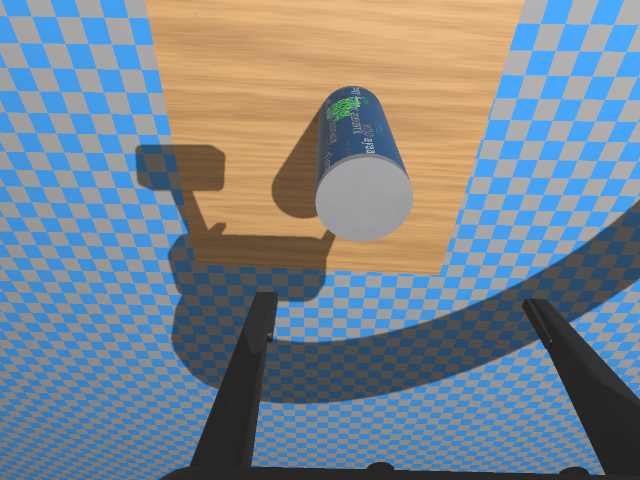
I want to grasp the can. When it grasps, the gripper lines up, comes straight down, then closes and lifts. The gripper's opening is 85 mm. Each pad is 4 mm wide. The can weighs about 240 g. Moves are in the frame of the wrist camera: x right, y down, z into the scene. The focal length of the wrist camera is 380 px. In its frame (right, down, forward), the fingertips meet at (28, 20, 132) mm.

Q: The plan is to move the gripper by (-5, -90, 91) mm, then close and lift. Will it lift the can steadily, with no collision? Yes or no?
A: No

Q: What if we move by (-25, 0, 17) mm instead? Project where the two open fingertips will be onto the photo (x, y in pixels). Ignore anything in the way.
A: (219, 289) and (435, 294)

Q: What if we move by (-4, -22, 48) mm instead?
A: (280, 234) and (459, 238)

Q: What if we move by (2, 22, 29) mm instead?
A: (289, 338) and (490, 343)

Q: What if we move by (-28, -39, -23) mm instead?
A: (172, 169) and (469, 177)
